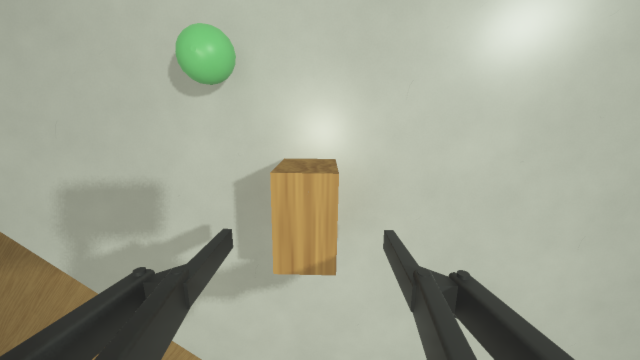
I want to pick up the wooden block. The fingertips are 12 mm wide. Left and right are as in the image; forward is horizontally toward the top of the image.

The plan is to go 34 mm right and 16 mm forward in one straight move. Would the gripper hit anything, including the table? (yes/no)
yes
